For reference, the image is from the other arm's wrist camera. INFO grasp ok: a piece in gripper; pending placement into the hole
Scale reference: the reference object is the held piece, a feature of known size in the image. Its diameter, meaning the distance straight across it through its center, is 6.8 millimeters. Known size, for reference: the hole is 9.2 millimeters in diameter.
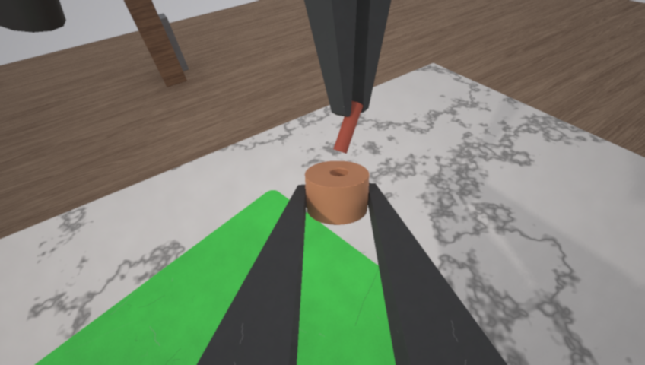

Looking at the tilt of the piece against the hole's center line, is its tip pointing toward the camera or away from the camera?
toward

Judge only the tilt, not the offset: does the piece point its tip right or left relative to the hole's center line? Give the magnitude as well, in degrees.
left, 19 deg

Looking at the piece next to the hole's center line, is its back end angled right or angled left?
right

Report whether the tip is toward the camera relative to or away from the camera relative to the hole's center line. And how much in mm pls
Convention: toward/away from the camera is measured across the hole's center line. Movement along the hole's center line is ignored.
0 mm
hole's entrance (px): (339, 171)
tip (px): (339, 151)
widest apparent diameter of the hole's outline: 19 px
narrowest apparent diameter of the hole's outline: 8 px
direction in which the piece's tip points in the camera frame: [-0.32, 0.94, 0.09]
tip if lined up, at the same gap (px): (339, 151)
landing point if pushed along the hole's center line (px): (339, 172)
